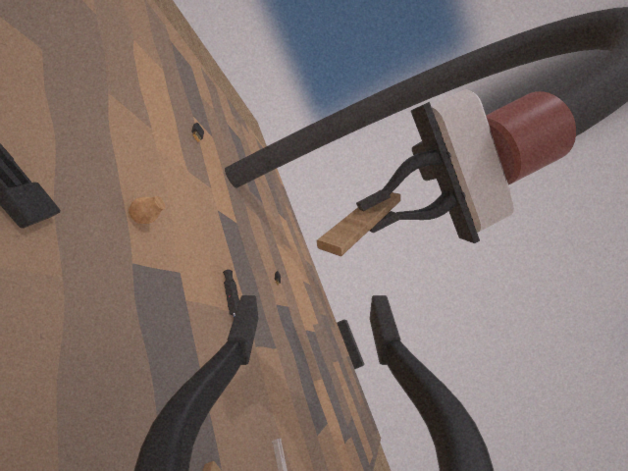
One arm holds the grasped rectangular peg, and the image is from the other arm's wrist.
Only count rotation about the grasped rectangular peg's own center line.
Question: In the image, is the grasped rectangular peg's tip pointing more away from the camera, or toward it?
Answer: toward
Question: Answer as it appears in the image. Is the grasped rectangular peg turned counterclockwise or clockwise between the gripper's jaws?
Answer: clockwise
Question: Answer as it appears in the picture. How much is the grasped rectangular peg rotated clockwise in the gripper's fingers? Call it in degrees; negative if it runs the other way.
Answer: 26
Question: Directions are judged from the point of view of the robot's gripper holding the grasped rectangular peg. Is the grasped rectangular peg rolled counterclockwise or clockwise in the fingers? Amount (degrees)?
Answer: counterclockwise, 26 deg
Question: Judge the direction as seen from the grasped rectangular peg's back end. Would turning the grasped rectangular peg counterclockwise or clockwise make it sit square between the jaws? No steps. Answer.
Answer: clockwise
